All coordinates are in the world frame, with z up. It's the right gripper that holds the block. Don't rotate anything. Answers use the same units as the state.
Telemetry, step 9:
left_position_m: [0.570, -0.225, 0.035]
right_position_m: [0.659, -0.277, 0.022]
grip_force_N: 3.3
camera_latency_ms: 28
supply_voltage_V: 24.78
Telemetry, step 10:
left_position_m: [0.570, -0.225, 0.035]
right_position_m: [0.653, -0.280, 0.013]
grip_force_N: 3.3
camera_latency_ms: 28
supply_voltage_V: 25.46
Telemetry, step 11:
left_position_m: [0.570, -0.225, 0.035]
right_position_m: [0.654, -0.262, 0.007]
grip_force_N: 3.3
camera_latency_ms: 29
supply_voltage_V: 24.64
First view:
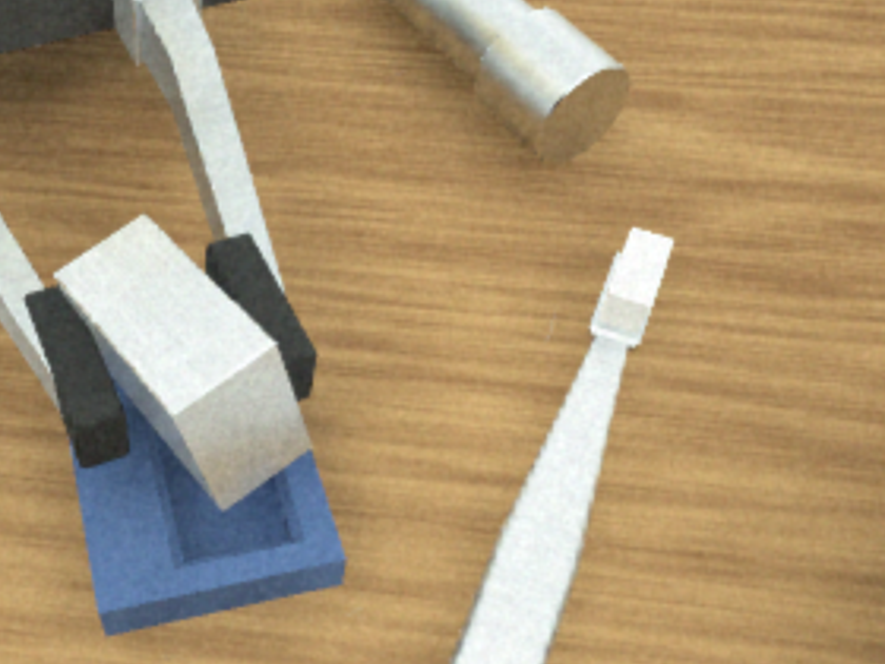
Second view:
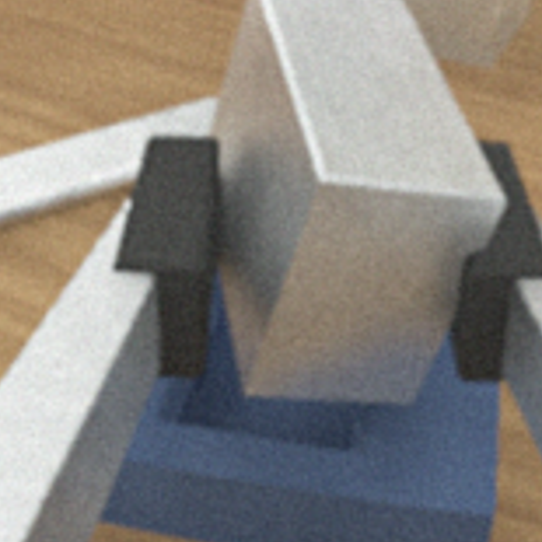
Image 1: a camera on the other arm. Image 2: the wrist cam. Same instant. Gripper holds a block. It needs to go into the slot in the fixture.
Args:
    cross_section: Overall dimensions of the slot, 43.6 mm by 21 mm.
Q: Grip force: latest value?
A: 3.3 N
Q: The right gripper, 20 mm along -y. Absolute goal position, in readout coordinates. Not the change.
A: [0.654, -0.282, 0.007]
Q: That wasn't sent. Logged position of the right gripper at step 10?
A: [0.653, -0.280, 0.013]
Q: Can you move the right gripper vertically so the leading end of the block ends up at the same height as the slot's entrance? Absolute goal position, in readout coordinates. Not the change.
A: [0.654, -0.262, -0.002]
